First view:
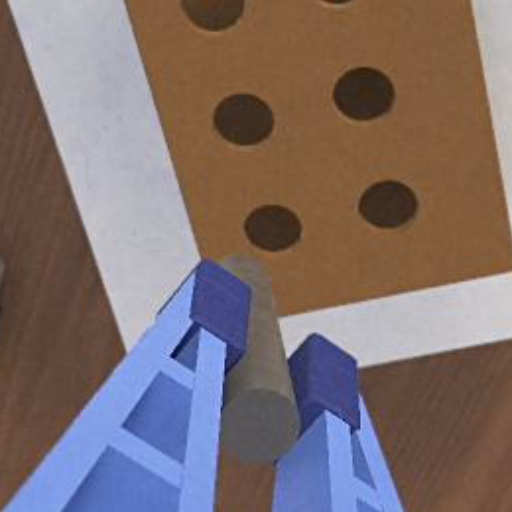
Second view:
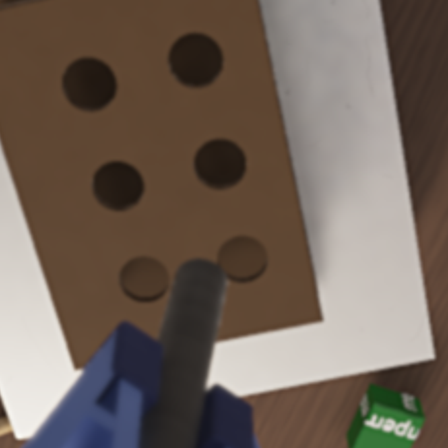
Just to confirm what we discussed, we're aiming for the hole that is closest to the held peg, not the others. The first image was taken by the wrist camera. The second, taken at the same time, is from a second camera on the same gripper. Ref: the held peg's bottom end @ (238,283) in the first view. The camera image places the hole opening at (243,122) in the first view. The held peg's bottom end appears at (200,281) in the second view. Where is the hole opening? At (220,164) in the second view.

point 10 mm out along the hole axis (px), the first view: (240,143)
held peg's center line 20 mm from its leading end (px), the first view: (246,336)
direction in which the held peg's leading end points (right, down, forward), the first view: [-0.11, -0.31, 0.95]
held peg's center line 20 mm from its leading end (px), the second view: (182,358)
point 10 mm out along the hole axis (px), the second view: (219,180)
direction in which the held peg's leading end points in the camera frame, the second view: [0.11, -0.57, 0.81]
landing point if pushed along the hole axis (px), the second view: (206,160)
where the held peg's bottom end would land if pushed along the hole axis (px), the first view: (258,127)
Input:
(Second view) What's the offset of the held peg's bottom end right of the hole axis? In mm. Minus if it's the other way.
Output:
-3
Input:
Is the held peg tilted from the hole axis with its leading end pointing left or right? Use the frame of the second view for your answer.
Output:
right
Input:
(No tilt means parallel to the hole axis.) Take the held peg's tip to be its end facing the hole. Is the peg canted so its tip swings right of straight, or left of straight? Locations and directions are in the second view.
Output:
Right
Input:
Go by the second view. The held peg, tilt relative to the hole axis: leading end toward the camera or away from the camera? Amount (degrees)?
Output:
9° toward
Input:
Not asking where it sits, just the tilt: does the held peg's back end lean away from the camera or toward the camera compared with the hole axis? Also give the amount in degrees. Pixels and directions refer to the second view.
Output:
9° away
